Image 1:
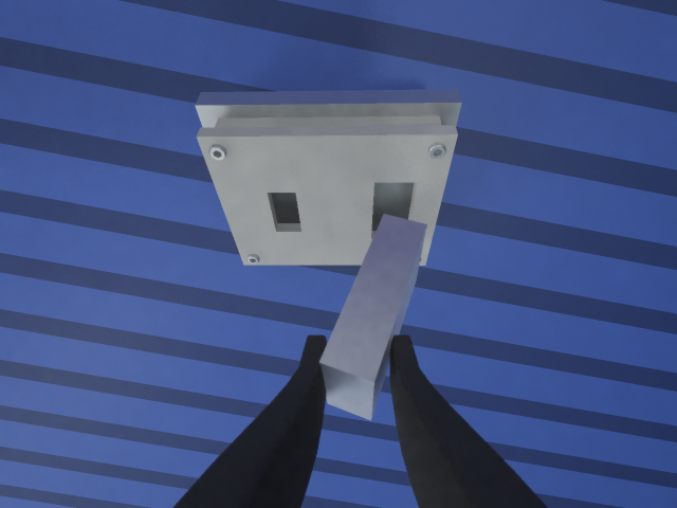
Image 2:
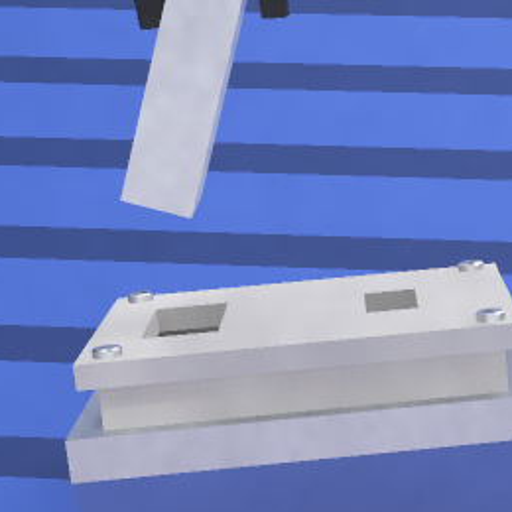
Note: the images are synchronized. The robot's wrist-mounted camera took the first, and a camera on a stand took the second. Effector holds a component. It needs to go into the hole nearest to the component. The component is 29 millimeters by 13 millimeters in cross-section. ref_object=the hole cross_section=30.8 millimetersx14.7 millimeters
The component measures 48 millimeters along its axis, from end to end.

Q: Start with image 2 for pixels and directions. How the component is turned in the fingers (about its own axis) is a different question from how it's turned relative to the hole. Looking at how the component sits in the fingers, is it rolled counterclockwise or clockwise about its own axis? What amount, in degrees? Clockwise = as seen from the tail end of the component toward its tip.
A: 0 deg
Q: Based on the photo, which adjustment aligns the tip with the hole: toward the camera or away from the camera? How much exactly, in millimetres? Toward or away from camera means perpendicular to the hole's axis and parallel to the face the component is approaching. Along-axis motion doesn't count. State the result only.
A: Away, 9.4 mm
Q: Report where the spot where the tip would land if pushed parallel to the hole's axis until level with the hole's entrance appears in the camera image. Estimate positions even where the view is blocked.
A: (179, 329)
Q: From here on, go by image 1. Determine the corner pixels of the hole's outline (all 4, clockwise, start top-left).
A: (374, 182), (417, 182), (407, 239), (371, 239)
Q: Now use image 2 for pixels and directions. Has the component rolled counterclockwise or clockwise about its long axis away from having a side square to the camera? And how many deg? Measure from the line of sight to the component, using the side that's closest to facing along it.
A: Clockwise, 3 deg
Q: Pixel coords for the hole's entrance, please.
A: (186, 319)
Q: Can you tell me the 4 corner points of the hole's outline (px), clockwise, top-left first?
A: (156, 309), (228, 302), (218, 331), (140, 338)
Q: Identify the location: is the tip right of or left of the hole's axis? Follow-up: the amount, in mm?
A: Left, 1.6 mm
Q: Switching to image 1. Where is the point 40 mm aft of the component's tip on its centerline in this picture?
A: (359, 363)
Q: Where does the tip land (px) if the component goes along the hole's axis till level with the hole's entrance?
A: (395, 194)
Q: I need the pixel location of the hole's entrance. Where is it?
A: (392, 213)
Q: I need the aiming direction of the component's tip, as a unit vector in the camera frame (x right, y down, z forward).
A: [0.36, -0.74, 0.57]
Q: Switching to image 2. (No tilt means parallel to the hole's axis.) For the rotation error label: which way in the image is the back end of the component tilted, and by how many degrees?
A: Right, 20°
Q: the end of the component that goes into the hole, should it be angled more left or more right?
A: right
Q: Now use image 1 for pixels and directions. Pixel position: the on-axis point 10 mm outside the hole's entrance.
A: (393, 233)
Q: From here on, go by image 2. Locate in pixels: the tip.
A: (162, 199)
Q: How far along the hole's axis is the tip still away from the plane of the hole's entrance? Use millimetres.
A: 25.1 mm
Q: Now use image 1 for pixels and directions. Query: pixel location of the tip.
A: (401, 250)
